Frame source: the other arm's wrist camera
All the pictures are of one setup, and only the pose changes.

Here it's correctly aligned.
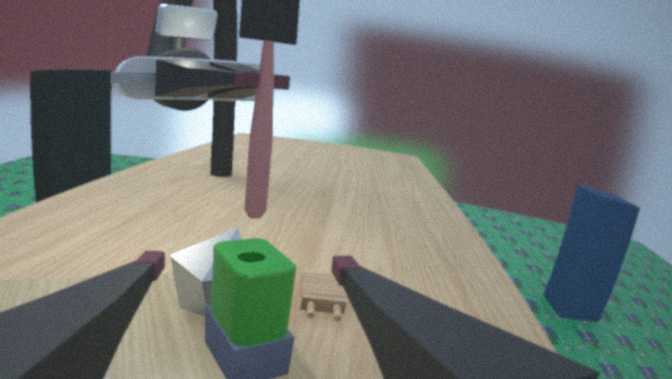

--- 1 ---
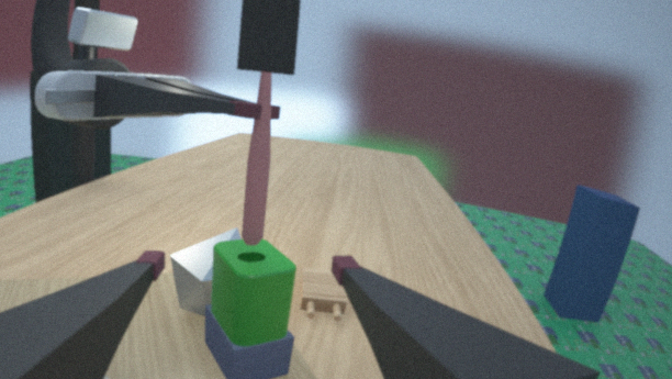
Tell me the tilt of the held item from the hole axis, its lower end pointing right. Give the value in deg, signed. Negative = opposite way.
0

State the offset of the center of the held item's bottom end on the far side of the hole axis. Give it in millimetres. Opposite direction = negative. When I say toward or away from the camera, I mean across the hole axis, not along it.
0.5

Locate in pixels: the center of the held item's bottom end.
(251,243)

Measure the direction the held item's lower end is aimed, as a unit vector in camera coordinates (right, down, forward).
[-0.08, 0.94, 0.34]

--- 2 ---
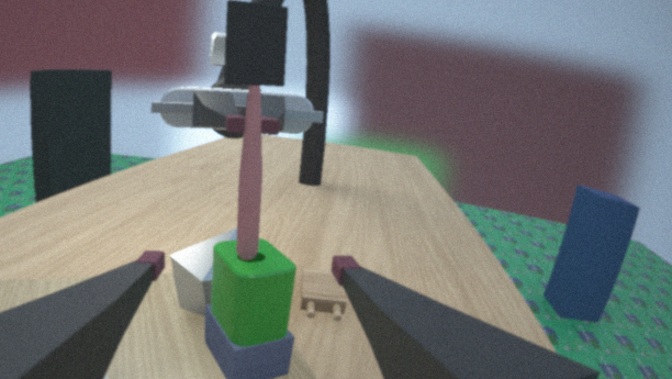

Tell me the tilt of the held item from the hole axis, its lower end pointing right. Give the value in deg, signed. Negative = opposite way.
2

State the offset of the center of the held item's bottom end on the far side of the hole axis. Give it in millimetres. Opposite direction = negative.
-2.9

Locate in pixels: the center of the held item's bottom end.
(246,257)

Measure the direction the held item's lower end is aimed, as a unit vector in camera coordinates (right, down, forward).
[-0.04, 0.93, 0.36]

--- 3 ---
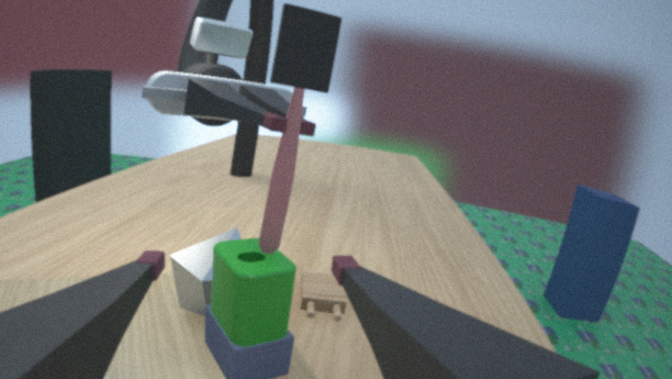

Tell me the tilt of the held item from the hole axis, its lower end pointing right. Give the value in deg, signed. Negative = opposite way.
-5

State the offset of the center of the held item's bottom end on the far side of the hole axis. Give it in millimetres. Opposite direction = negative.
5.1

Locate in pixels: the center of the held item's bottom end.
(267,251)

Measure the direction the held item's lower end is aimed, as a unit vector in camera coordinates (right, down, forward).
[-0.16, 0.91, 0.37]

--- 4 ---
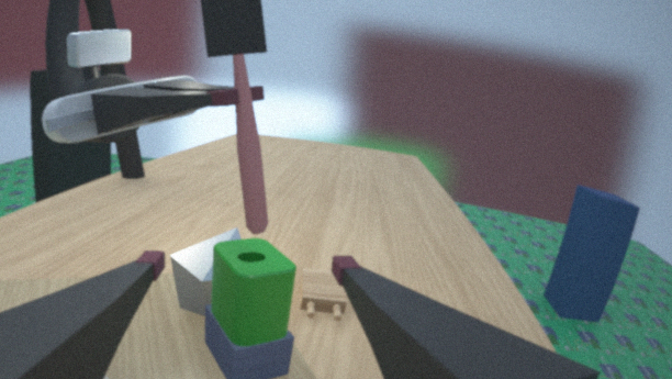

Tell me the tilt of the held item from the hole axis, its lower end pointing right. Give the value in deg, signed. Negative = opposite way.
10

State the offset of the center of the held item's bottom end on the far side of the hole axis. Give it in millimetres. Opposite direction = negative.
-4.0

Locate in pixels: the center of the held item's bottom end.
(258,232)

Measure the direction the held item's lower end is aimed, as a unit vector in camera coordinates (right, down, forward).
[0.11, 0.92, 0.37]

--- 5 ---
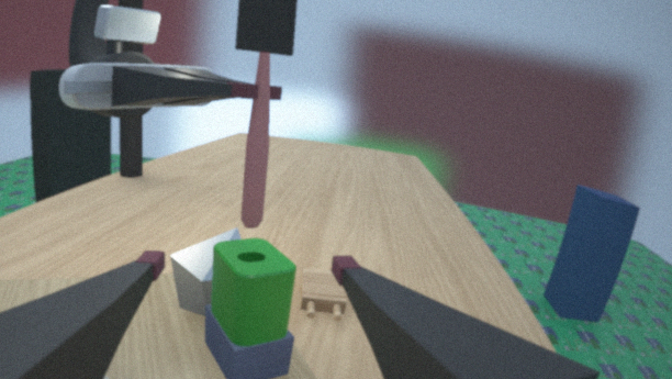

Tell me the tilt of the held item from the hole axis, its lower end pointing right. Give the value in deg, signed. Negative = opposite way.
0

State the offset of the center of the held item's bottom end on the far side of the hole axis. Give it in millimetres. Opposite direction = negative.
0.6

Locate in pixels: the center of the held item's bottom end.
(251,226)

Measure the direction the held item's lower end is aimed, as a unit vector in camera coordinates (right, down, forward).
[-0.07, 0.94, 0.34]

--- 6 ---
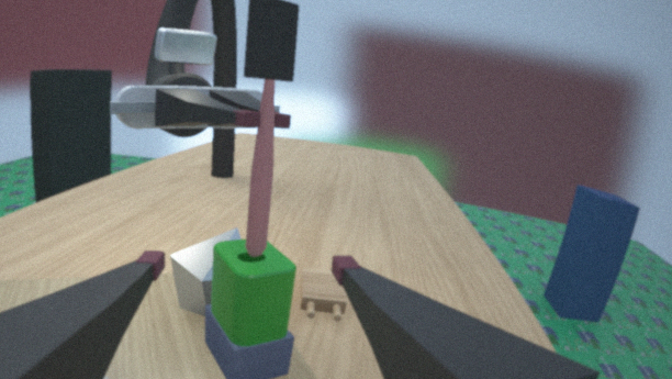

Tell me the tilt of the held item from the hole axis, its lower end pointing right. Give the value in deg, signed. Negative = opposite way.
0

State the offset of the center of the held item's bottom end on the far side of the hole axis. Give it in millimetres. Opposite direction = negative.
-4.4

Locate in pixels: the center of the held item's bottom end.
(255,253)

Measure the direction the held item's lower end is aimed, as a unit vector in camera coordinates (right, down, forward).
[-0.07, 0.94, 0.35]
